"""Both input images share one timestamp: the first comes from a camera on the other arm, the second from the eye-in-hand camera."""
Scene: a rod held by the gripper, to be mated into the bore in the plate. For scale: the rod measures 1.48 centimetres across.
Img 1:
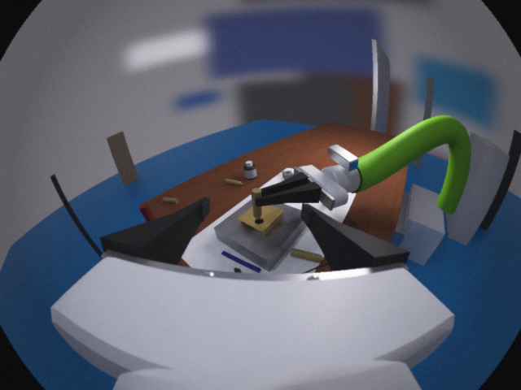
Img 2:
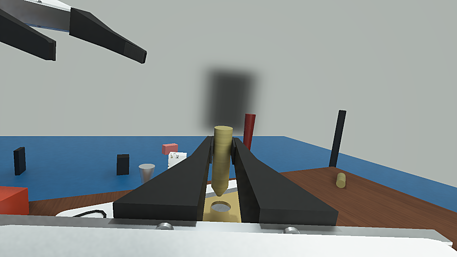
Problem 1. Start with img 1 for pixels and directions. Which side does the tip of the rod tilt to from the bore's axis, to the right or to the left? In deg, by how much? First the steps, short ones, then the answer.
Tip at (257, 218)
50 mm back along its center line: (256, 195)
If it were straight, that would be at (254, 195)
The difference has a component of 2.5 px to the right
At about 0.62 px/mm, that's 2.5 / 0.62 = 4.0 mm
Its top leans asin(4.0 / 50) = 5° that way, so its tip points to the left
So: 5 degrees left
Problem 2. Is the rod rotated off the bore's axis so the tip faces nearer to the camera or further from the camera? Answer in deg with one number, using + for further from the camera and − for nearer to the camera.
1
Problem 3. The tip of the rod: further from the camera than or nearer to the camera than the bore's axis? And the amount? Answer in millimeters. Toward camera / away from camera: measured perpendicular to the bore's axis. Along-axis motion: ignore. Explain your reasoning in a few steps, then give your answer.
Img 1: tip at (257, 218), bore at (259, 221)
Img 2: tip at (219, 195), bore at (221, 206)
Let g be the gap along the axis, d the offset away from img 1's camera, and s the offset to the right in img 1
s ≈ -2.5 mm
In img 1 it looks 4.0 mm out along the axis: 0.75 g + 0.66 d = 4.0
In img 2 it looks -2.6 mm across the axis (right is positive): 0.98 d - 0.2 s = -2.6
Solving: g = 8.1 mm, d = -3.2 mm
So: 3.2 mm nearer
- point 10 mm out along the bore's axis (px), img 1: (258, 216)
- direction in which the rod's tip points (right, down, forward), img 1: [0.01, 0.84, 0.55]
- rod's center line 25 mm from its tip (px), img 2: (220, 168)
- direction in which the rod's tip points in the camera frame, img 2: [-0.07, 0.97, 0.22]
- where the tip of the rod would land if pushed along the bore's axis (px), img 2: (218, 203)
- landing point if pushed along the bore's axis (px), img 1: (257, 222)
